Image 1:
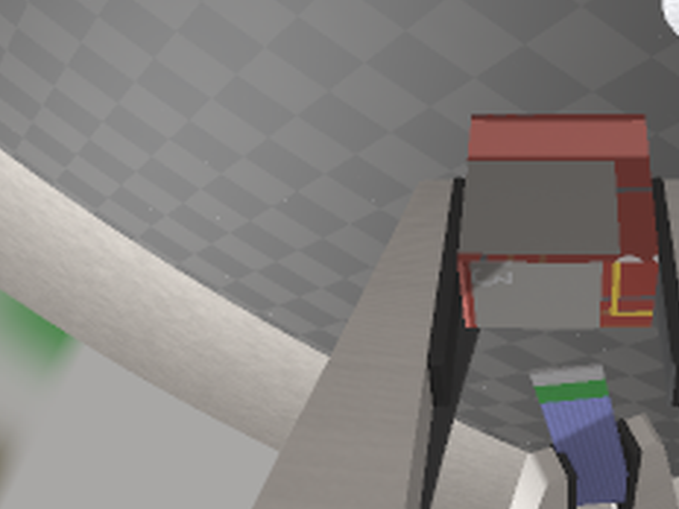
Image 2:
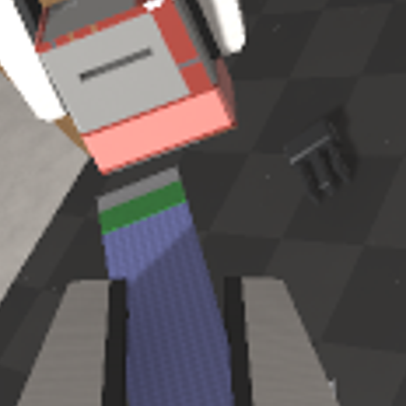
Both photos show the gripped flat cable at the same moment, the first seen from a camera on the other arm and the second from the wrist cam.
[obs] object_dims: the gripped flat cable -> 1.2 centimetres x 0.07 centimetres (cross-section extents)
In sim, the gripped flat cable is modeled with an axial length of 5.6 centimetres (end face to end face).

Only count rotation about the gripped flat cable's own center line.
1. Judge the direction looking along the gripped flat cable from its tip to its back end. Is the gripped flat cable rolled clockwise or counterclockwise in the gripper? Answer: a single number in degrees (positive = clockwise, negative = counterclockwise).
21

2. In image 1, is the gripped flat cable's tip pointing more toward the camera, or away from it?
Toward

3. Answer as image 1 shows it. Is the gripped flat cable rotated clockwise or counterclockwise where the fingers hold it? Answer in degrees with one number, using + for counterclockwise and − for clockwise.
-21

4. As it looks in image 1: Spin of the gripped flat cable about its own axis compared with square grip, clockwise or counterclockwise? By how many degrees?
Clockwise, 21 degrees

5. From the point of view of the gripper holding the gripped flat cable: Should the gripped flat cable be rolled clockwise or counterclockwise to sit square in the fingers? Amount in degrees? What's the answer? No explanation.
Clockwise, 21 degrees
